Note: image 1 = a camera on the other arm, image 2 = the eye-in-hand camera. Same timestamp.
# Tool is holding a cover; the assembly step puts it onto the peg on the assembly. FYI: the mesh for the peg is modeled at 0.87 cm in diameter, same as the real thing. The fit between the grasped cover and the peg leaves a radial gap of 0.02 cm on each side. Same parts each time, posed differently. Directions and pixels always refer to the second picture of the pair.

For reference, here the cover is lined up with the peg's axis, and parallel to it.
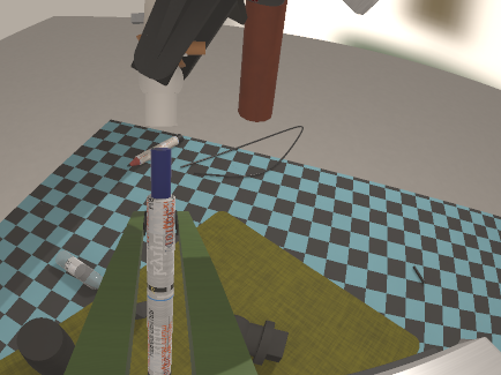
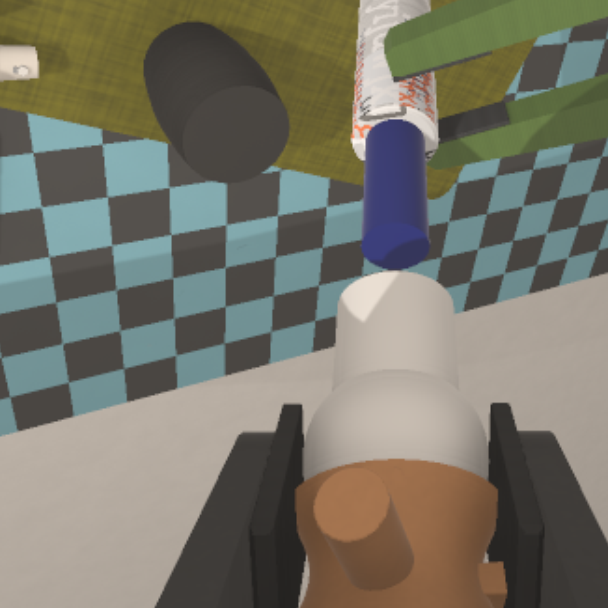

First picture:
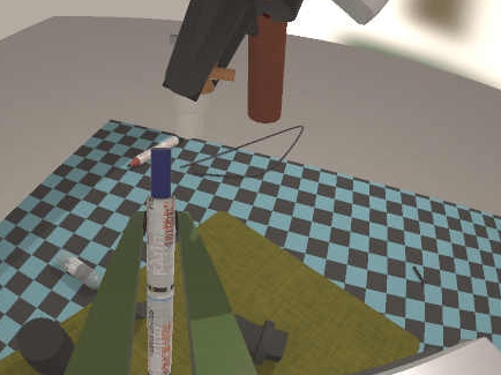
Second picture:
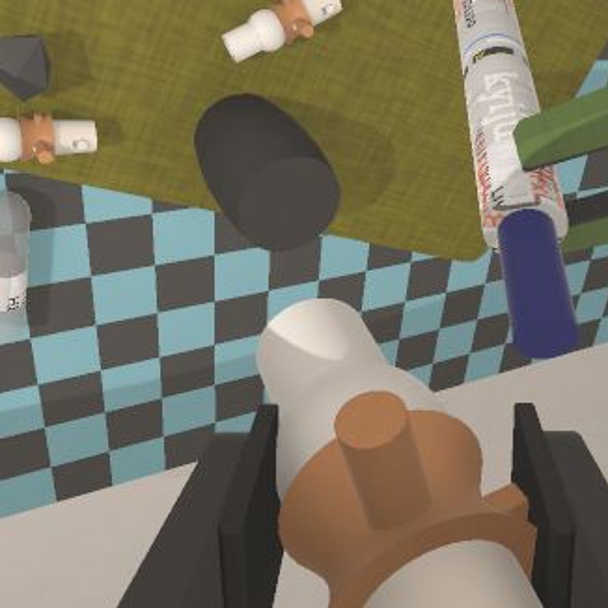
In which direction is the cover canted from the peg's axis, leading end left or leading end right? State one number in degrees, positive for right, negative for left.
-22
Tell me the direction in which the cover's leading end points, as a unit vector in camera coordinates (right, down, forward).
[-0.37, -0.46, 0.81]
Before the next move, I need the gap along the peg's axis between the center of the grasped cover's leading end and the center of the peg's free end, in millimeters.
4.7 mm

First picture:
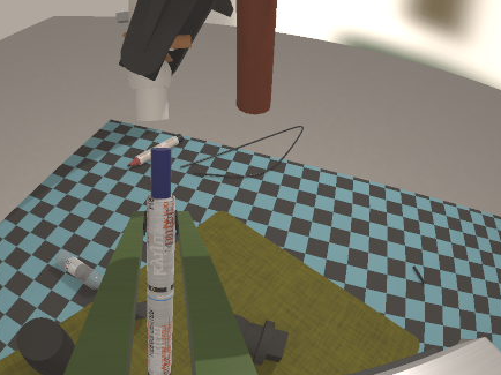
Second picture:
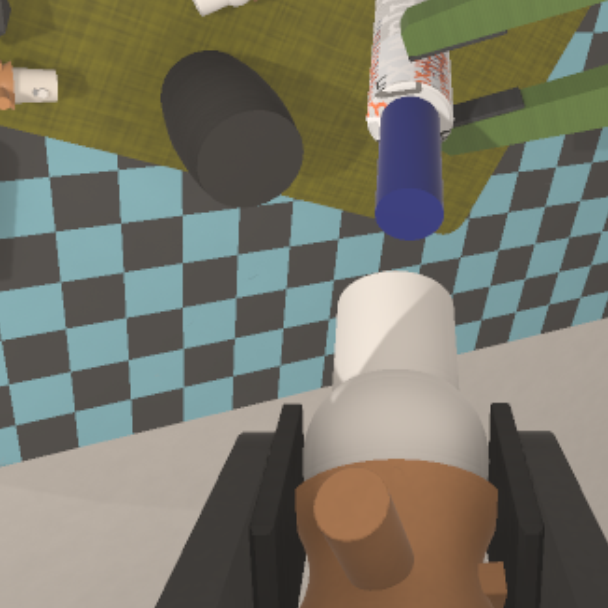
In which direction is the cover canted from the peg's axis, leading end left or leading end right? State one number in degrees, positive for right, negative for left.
-1
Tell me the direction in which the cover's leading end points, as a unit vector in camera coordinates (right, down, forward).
[0.00, -0.71, 0.71]
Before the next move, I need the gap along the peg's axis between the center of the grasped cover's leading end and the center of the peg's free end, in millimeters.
12.0 mm

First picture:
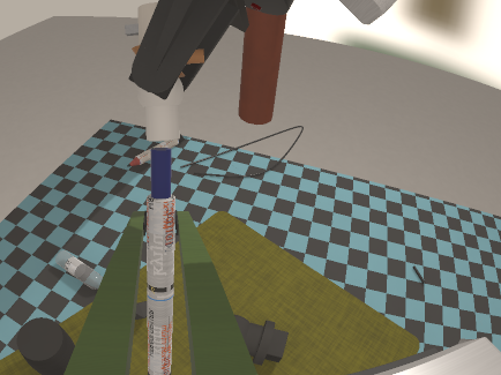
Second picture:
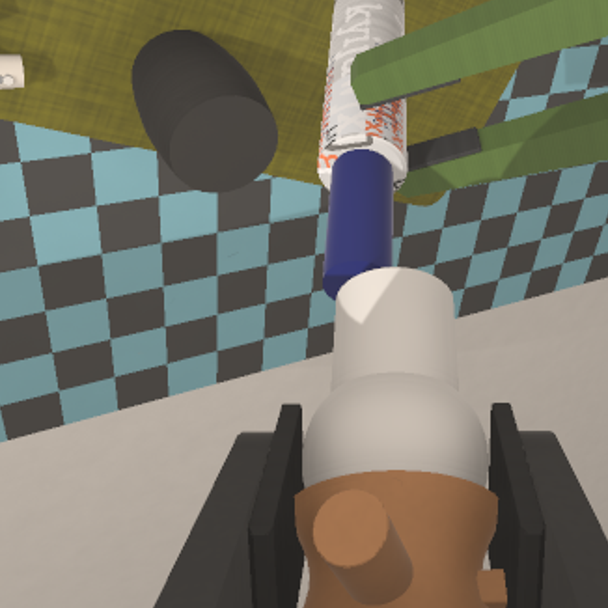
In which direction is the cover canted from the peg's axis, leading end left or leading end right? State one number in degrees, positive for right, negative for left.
0
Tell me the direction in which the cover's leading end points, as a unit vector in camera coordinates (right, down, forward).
[-0.01, -0.76, 0.66]
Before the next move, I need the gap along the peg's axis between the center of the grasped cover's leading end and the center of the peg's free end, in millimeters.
4.7 mm

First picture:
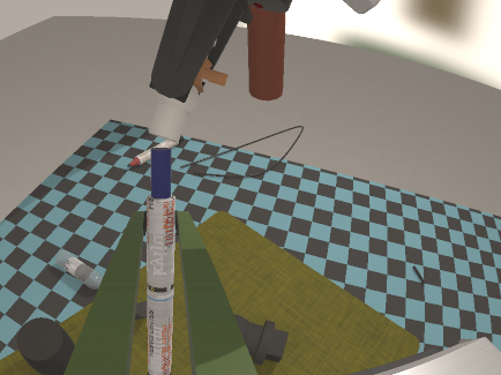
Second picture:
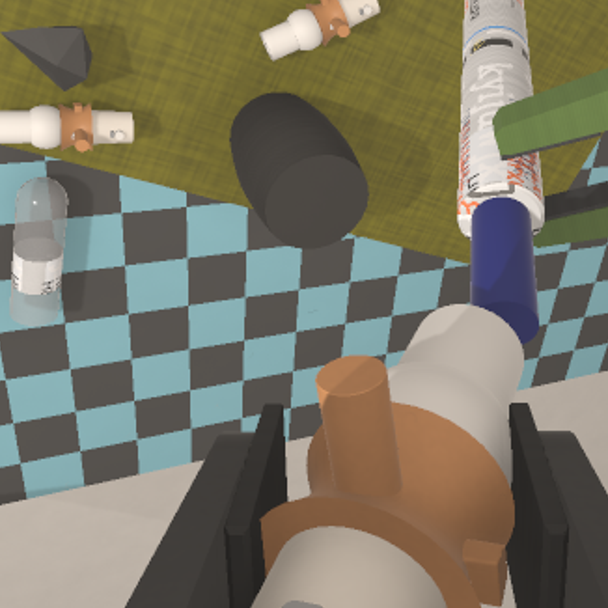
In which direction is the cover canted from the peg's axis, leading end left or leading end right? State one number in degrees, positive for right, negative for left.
13
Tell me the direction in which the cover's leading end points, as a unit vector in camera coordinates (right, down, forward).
[0.32, -0.40, 0.86]
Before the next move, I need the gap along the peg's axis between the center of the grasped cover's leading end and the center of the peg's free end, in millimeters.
4.3 mm

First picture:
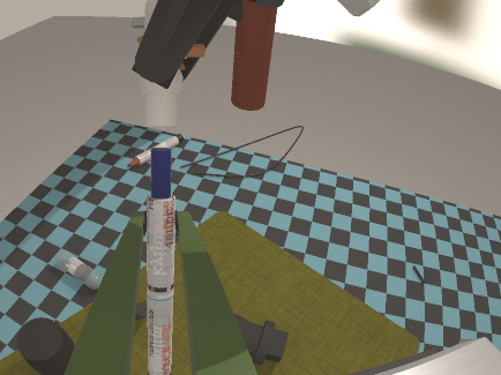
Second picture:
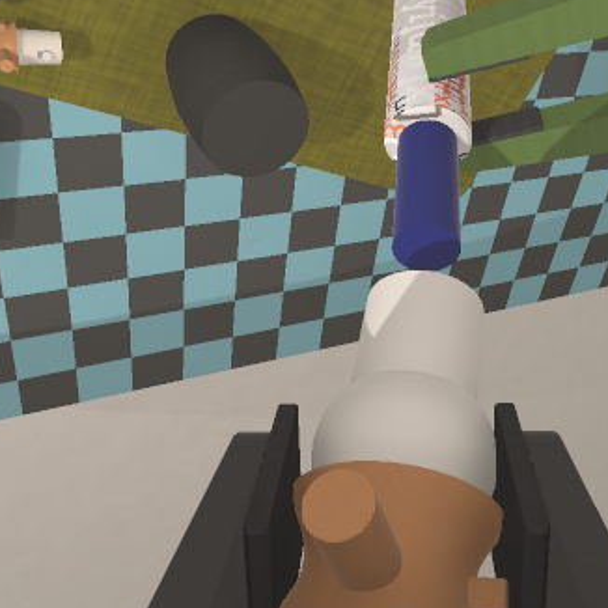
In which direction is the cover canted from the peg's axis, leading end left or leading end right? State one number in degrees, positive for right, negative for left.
6
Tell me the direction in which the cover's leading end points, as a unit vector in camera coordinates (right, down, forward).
[0.13, -0.72, 0.68]
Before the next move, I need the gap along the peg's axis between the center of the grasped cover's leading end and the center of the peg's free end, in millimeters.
9.3 mm
